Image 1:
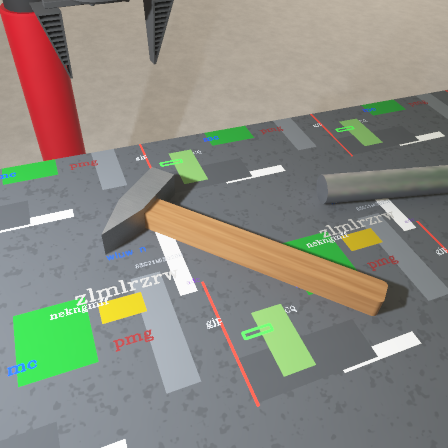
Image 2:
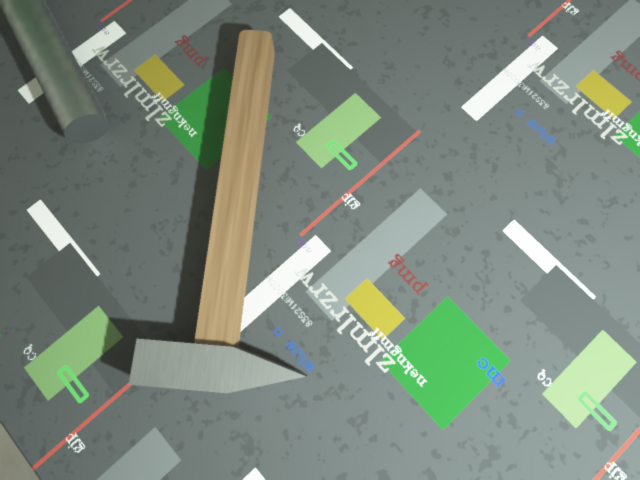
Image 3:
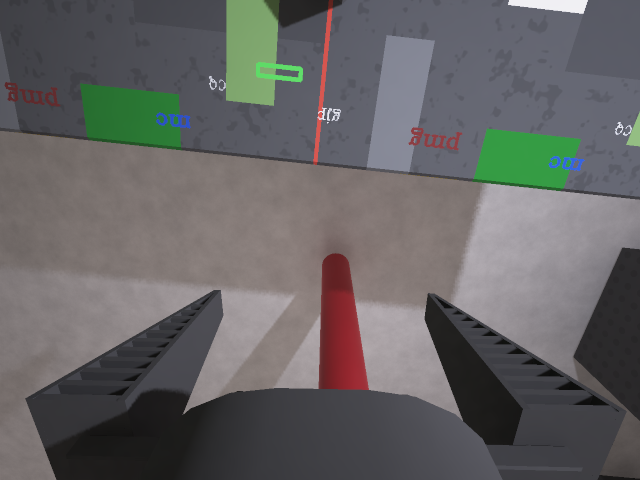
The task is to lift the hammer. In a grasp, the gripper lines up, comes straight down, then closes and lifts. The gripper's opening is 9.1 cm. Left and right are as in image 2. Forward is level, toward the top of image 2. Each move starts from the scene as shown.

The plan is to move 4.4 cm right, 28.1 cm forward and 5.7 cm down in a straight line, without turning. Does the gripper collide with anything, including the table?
Yes

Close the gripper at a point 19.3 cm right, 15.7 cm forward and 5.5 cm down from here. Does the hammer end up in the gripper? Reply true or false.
false
